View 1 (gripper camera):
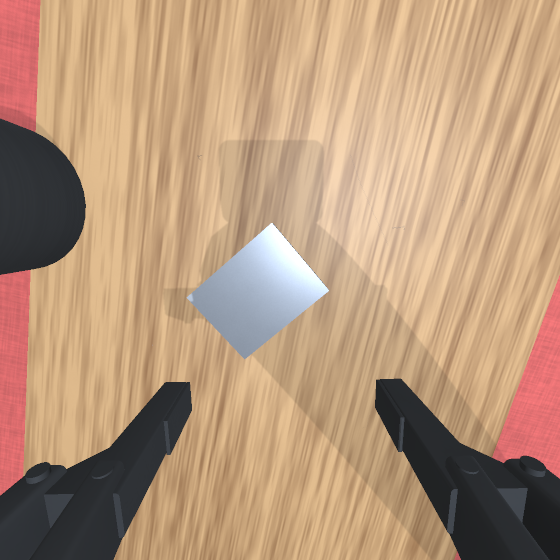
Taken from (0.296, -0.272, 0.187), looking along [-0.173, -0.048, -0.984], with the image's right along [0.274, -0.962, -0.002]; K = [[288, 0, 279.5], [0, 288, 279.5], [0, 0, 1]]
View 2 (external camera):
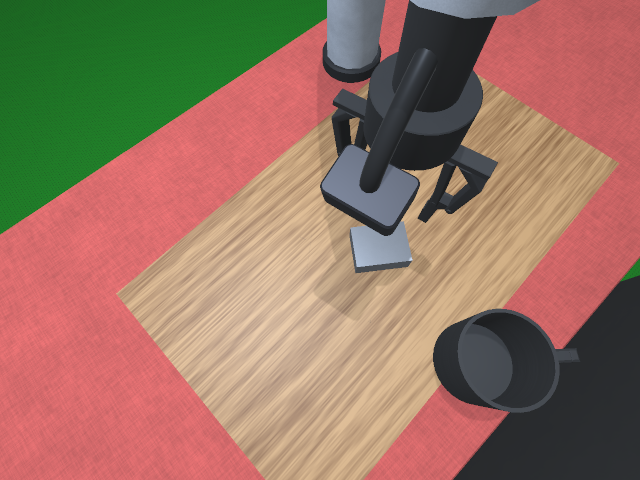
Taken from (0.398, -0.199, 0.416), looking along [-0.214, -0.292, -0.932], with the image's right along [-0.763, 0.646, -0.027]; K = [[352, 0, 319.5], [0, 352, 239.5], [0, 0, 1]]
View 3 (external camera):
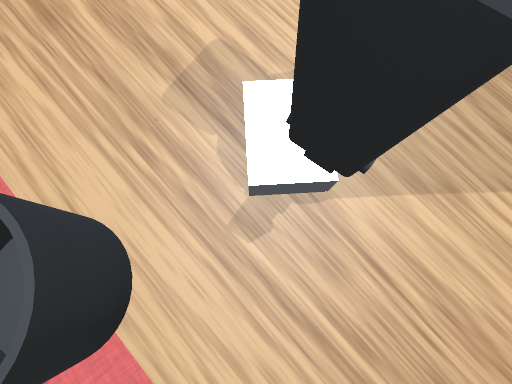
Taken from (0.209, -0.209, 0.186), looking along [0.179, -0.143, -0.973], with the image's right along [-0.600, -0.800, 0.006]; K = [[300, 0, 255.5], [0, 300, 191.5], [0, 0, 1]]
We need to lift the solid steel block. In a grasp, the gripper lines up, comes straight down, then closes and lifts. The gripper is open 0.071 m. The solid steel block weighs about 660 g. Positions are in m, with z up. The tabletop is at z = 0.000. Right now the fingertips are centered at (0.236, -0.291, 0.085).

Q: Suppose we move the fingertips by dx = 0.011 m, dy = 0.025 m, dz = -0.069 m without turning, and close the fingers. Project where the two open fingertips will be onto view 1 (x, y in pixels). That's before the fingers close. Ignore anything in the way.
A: (189, 304) and (305, 302)

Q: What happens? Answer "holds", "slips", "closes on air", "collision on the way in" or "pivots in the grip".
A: collision on the way in

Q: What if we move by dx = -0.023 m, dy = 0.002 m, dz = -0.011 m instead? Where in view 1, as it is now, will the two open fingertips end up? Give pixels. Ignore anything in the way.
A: (183, 425) and (345, 423)

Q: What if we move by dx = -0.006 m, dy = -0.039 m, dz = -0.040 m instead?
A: (284, 380) and (417, 378)

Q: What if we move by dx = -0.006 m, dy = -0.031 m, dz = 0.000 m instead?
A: (263, 429) and (443, 426)

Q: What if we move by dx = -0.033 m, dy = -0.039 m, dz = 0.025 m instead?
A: (263, 557) and (480, 554)

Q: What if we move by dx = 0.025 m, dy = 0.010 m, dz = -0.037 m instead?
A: (205, 304) and (348, 302)

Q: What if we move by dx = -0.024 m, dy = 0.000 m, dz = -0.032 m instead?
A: (200, 401) and (338, 399)

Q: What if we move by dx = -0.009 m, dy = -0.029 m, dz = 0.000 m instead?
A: (258, 433) and (437, 431)

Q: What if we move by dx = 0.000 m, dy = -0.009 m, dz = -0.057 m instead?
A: (236, 343) and (358, 341)
